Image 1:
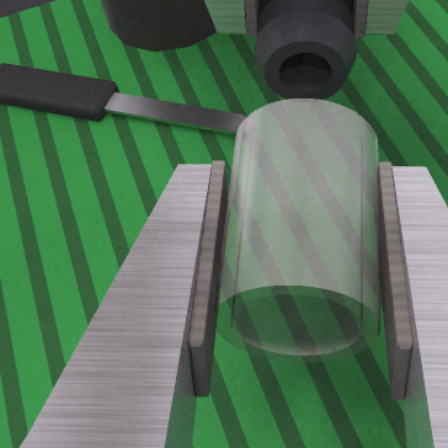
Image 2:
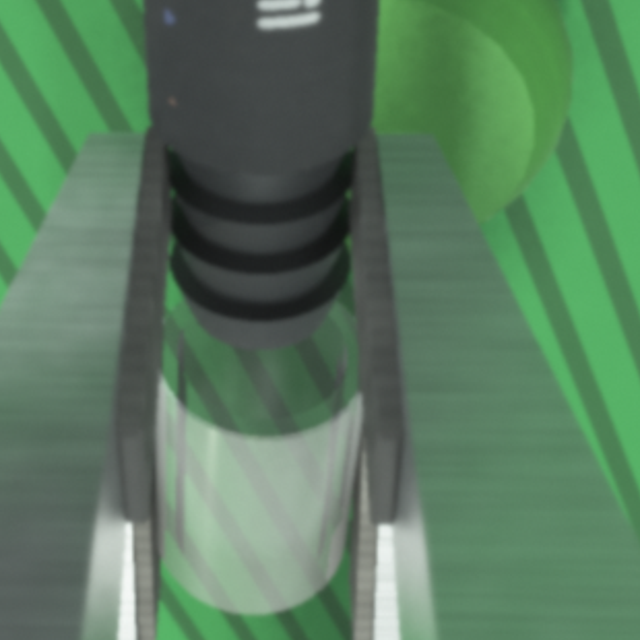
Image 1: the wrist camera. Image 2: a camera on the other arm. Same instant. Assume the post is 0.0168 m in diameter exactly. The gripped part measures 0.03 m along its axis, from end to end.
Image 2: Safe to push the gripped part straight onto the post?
No. Swing the gripped part's rear end 2° to the right and 5° toward the viewer, pivoting on its leading end. Shift the gripped part 5 mm toward the viewer. Then push it straight on.
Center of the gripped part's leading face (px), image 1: (306, 144)
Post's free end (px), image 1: (305, 72)
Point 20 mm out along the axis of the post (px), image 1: (305, 166)
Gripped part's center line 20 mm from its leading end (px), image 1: (300, 257)
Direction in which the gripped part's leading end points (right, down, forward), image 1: [0.06, -0.76, 0.64]
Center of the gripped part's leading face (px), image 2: (262, 350)
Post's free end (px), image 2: (260, 300)
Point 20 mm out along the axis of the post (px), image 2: (259, 447)
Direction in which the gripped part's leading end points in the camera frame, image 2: [0.03, -0.79, -0.61]
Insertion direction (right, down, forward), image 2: [-0.01, -0.84, -0.54]
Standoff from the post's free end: 11 mm
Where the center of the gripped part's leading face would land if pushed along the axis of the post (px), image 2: (262, 267)
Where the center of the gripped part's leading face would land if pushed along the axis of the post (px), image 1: (306, 94)
